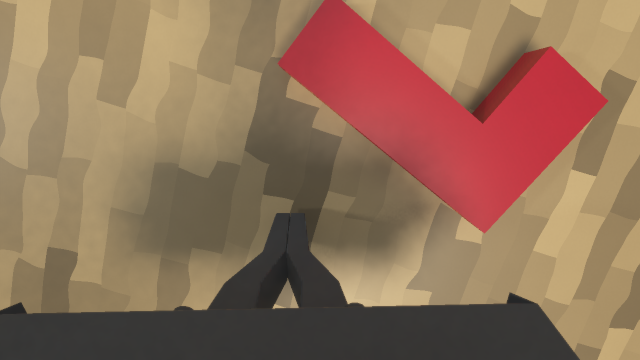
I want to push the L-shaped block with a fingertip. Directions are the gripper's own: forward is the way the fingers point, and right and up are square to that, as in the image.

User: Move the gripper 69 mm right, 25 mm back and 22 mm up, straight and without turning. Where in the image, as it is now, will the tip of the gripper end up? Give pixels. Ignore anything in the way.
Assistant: [527, 206]

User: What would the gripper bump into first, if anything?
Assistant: Nothing
